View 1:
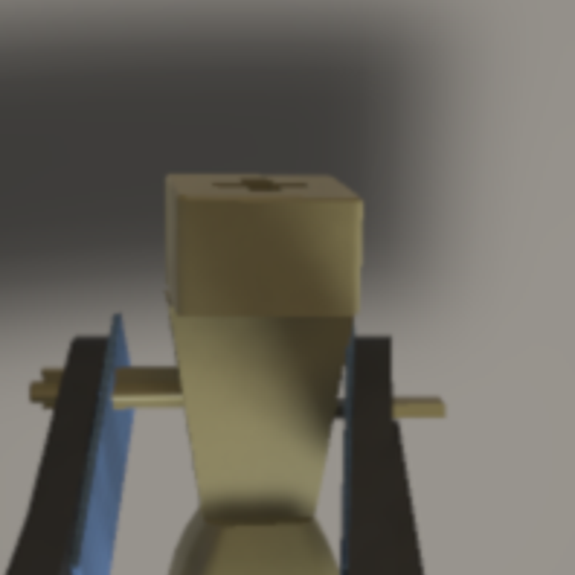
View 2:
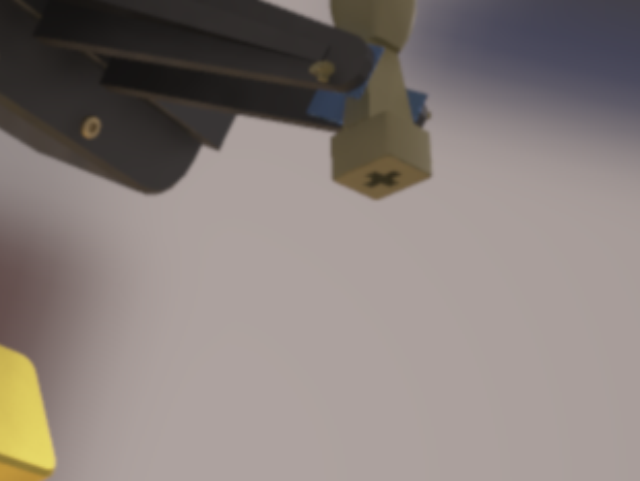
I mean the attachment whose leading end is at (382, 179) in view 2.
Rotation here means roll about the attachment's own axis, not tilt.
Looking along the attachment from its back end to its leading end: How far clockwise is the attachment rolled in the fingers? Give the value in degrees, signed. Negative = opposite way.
12
